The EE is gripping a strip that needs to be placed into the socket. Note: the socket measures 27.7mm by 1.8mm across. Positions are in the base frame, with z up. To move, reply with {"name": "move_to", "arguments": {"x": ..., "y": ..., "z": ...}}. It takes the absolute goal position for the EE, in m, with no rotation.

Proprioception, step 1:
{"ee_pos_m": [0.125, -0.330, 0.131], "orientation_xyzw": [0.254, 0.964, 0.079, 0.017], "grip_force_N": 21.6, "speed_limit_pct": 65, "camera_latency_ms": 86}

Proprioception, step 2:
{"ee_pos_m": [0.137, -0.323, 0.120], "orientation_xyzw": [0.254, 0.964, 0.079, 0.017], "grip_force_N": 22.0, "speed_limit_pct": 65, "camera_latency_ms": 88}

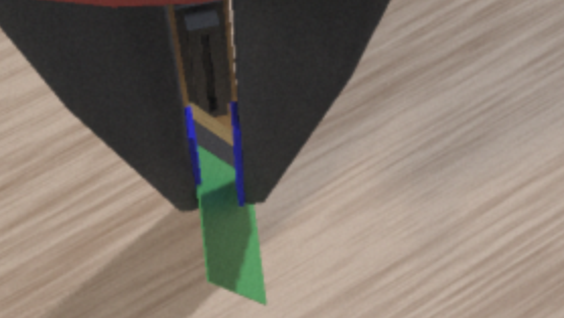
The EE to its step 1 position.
{"name": "move_to", "arguments": {"x": 0.125, "y": -0.330, "z": 0.131}}
